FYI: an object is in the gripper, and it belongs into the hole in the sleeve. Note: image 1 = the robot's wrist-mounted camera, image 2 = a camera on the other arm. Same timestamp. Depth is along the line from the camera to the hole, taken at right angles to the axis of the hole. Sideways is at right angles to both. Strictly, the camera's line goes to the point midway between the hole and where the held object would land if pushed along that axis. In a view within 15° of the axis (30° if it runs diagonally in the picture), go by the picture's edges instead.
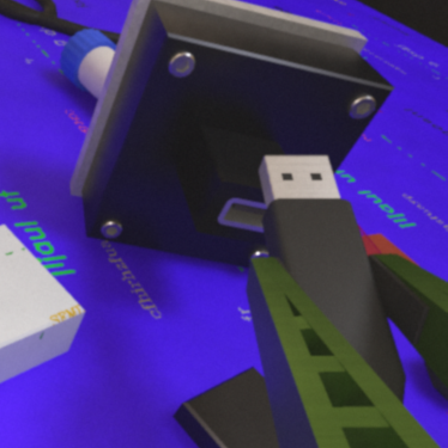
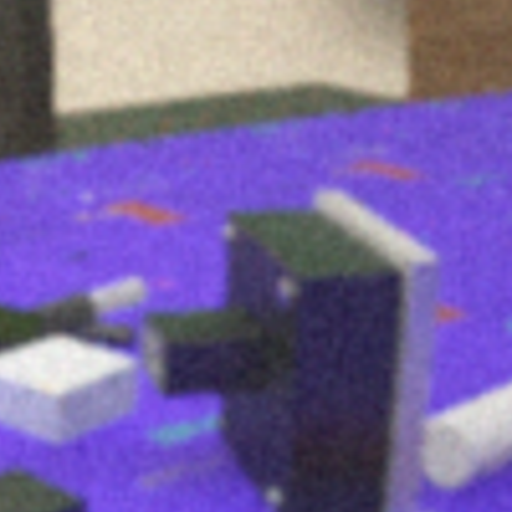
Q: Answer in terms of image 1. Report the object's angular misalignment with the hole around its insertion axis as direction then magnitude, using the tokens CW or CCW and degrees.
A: CCW 16
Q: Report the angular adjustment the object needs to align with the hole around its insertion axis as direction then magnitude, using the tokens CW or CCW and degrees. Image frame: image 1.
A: CW 16
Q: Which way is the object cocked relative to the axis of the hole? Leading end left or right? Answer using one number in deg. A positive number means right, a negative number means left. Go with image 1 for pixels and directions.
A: +11
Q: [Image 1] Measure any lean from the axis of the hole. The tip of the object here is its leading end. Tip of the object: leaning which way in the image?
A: Right
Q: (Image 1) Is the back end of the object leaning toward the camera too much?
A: No
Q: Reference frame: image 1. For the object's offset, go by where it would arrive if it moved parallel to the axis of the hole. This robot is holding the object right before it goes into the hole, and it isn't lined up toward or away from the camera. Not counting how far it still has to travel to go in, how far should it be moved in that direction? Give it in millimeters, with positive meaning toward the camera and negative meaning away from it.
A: -10.6 mm
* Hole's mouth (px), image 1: x=253, y=216
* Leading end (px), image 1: x=292, y=162
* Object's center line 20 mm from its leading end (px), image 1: x=313, y=245
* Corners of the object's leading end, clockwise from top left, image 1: x=264, y=155, x=328, y=155, x=319, y=170, x=257, y=170
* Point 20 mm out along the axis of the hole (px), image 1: x=282, y=278
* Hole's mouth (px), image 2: x=152, y=354
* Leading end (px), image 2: x=142, y=289
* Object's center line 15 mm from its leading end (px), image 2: x=78, y=310
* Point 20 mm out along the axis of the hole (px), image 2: x=65, y=359
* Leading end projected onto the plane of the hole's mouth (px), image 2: x=152, y=288
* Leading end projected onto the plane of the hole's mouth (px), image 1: x=288, y=156
